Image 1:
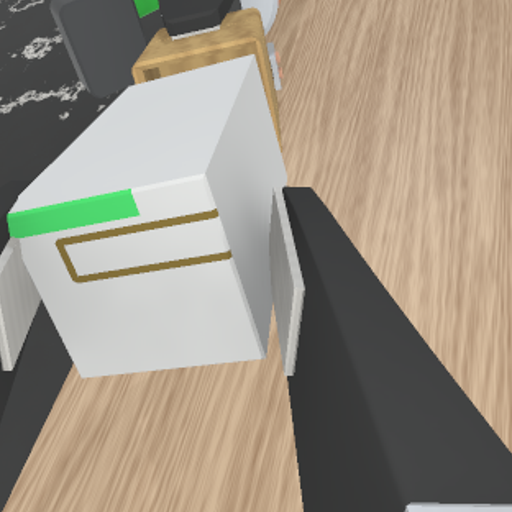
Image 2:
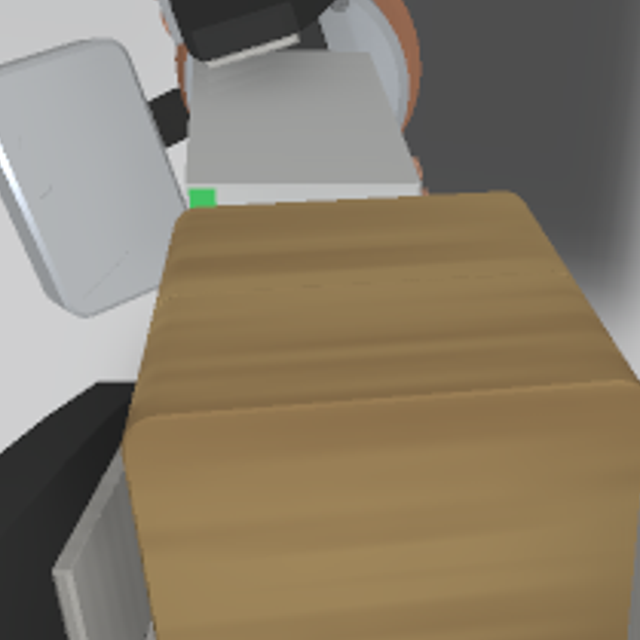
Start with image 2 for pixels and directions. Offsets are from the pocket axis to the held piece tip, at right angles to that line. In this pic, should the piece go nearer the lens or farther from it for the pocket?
Nearer

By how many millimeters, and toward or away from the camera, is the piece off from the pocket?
3.8 mm away from the camera.

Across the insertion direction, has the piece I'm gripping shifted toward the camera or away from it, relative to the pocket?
It has shifted away from the camera.

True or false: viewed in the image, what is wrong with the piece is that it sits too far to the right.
False

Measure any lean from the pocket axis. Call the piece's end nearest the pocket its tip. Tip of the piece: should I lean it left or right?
Left.

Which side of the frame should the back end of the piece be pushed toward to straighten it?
Right

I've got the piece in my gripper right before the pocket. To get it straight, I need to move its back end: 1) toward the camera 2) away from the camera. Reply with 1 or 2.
2
